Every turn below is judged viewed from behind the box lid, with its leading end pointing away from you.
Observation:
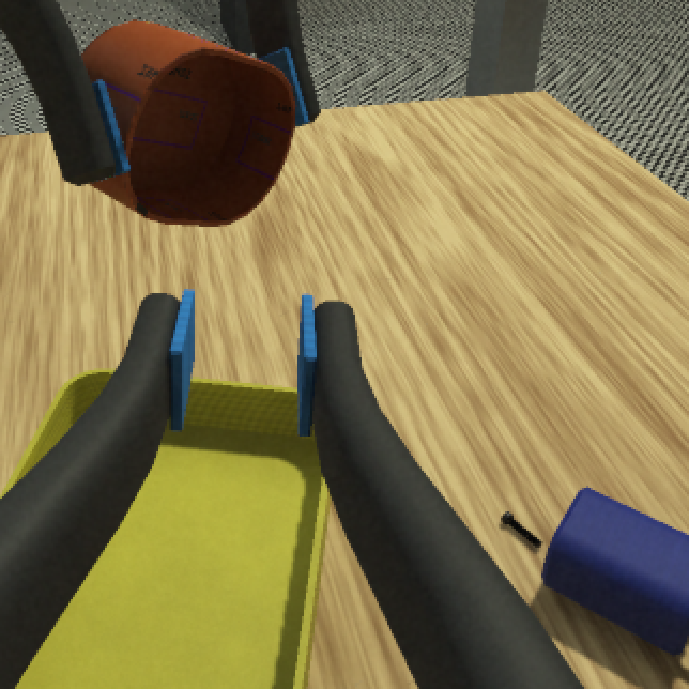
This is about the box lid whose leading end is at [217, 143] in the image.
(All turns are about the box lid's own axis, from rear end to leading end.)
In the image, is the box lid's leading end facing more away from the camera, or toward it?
Toward
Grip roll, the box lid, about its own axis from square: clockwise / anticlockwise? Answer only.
Anticlockwise
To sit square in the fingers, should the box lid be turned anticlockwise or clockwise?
Clockwise
